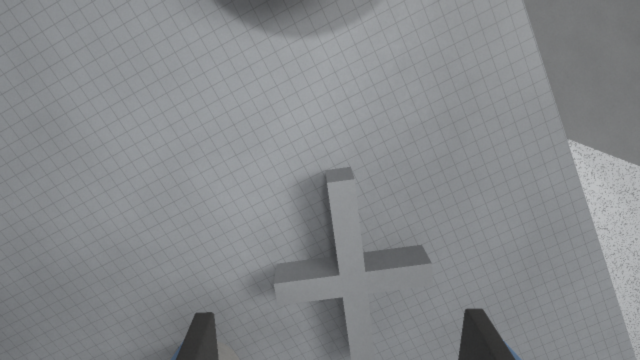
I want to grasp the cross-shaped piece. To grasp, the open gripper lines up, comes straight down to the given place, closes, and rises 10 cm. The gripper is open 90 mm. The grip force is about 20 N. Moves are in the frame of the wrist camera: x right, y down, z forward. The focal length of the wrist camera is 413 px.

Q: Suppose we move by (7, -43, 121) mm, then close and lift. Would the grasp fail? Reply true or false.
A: false

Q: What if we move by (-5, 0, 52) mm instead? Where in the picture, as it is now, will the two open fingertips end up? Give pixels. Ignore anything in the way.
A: (233, 299) and (414, 297)

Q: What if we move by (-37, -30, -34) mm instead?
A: (57, 280) and (372, 276)

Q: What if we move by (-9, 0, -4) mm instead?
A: (190, 344) and (440, 340)

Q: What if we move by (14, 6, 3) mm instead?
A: (256, 355) and (494, 351)
